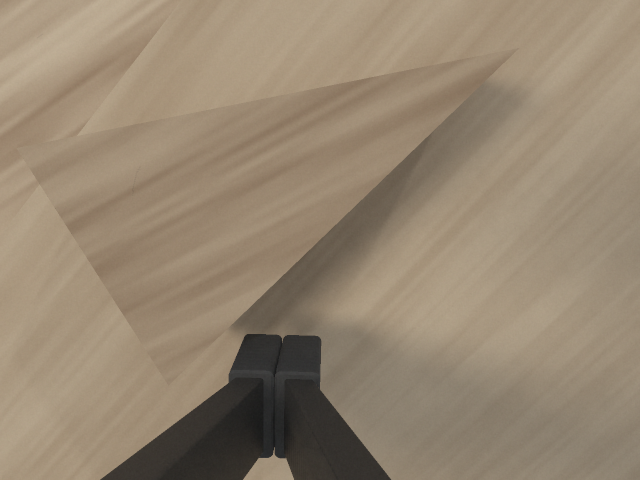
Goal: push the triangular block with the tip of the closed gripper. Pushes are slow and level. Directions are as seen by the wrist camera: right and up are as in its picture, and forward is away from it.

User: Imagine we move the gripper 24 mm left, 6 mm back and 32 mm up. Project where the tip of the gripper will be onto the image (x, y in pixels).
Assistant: (183, 247)

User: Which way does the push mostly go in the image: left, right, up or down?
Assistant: up

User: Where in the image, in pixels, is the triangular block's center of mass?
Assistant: (243, 192)

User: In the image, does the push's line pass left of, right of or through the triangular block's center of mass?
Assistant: Left of it

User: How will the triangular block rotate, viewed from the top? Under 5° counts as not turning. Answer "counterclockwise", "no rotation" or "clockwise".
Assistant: clockwise

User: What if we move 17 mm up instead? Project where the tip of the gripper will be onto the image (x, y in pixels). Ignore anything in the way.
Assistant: (282, 306)
